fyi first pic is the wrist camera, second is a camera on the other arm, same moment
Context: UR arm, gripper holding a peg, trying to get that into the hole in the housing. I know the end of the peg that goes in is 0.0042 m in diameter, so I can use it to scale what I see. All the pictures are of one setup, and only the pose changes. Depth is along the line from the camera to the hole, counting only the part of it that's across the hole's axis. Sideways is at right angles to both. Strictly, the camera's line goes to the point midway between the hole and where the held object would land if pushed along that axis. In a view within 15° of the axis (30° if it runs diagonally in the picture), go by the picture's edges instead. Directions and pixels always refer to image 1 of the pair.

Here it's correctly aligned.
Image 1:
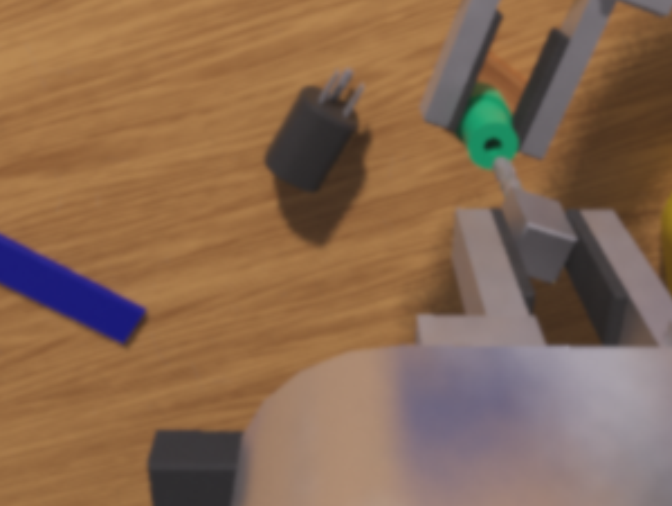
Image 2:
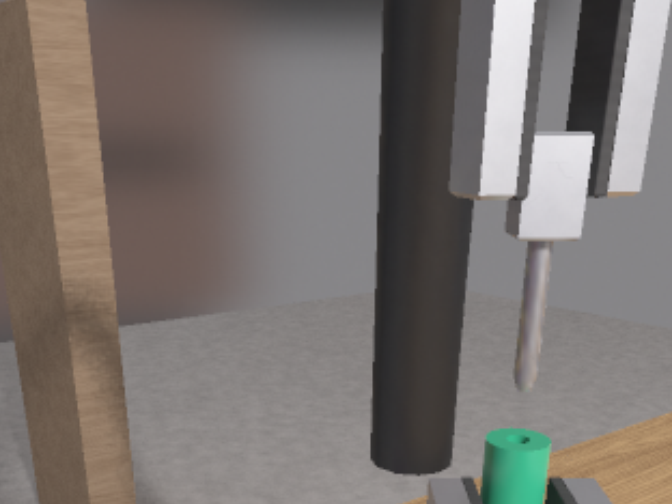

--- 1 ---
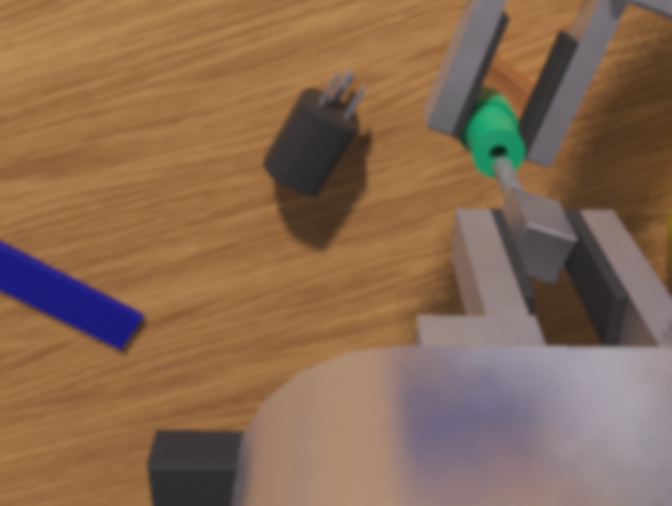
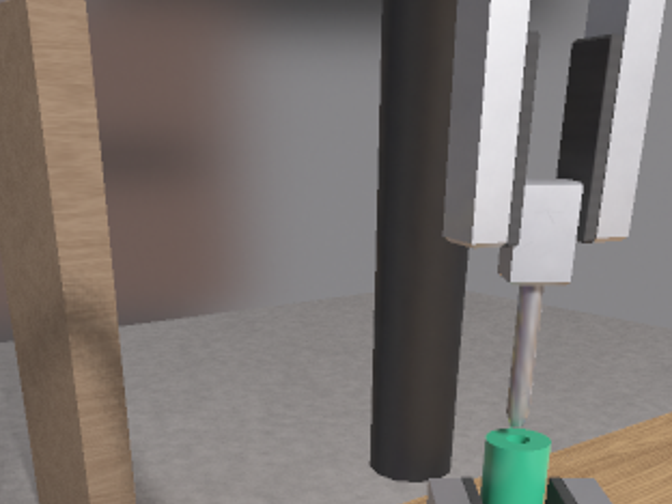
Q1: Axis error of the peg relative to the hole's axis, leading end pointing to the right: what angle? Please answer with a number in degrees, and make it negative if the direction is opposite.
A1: 0

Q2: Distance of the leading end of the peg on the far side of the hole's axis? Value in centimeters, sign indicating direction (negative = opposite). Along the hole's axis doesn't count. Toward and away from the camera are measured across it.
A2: +0.1

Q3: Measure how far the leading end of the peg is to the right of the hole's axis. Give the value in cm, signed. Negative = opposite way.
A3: -0.1

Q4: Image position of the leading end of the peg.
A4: (499, 162)

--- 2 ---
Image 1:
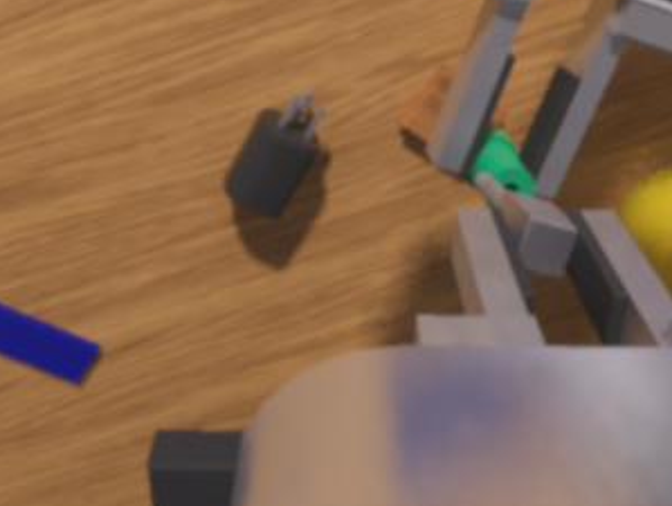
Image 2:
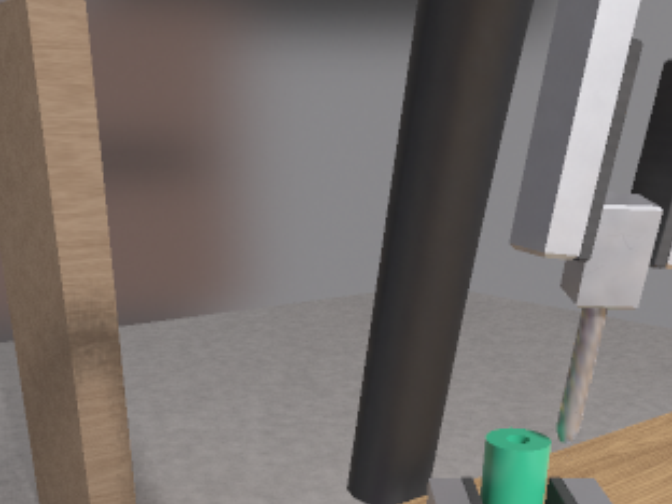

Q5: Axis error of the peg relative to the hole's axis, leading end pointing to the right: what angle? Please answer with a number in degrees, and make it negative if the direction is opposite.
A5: -4

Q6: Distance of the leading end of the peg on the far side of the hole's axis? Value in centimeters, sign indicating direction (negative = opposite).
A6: -0.8

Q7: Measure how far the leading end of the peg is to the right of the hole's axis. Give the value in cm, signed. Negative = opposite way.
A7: -0.4

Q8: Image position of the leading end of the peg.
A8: (479, 177)
